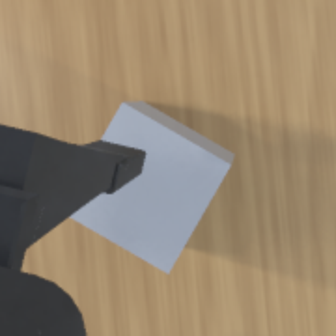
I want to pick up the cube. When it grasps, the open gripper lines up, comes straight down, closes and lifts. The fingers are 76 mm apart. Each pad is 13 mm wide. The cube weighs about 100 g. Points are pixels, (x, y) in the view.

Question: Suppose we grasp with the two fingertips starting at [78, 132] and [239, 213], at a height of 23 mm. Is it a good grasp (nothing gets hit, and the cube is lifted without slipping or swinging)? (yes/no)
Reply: yes
